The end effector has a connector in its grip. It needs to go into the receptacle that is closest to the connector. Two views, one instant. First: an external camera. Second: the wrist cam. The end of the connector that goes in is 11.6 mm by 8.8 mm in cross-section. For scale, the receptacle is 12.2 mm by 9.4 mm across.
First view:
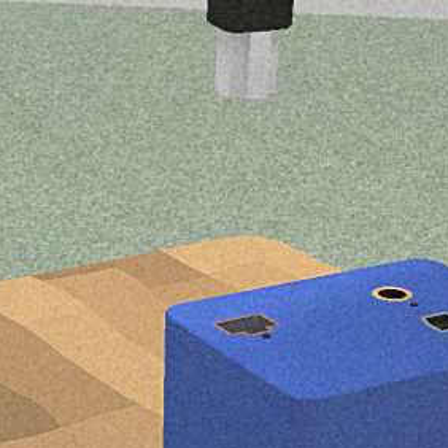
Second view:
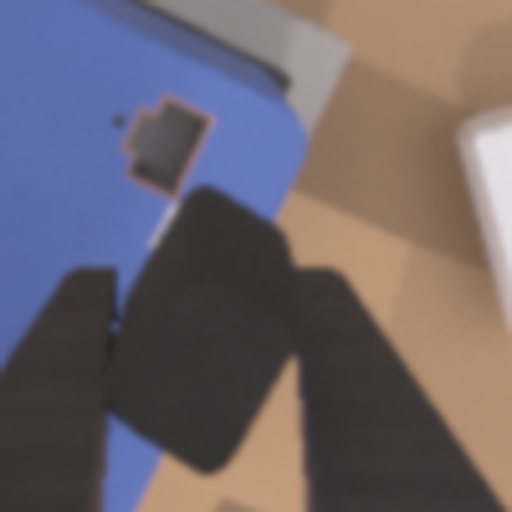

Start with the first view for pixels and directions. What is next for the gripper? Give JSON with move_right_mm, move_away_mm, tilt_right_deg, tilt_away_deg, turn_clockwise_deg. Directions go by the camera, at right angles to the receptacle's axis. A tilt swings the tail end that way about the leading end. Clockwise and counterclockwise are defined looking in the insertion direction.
{"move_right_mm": 2.0, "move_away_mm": -3.2, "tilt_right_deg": -1, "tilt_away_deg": 2, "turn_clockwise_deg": -4}
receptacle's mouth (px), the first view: (245,324)
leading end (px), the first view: (245,92)
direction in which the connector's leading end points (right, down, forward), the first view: [-0.03, 0.90, 0.44]
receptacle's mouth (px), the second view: (169,147)
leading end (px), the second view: (206,245)
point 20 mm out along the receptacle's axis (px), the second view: (171,172)
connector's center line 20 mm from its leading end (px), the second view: (206,290)
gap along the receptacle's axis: 53.4 mm
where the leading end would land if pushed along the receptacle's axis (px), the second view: (192,158)
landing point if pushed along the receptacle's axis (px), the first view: (237,318)
